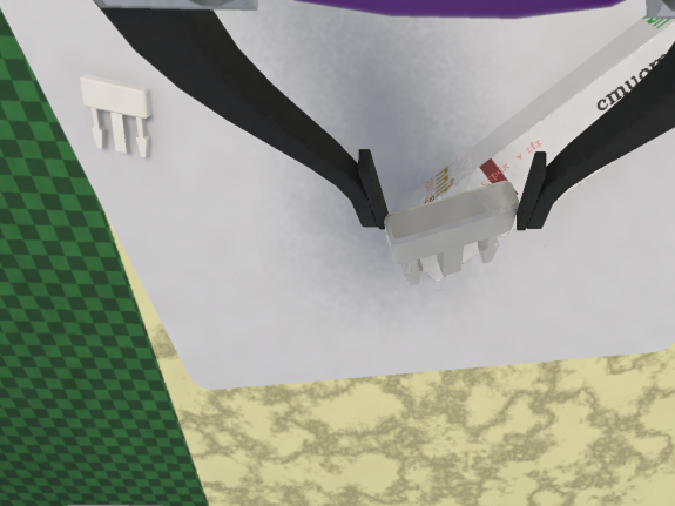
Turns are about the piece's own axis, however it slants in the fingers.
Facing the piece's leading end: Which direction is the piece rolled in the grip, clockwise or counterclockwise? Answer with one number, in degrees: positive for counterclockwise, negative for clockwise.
-19
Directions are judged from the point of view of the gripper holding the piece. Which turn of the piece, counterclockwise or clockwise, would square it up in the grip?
Clockwise
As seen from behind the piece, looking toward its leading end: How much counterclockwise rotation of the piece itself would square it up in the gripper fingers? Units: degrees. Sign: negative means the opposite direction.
-19
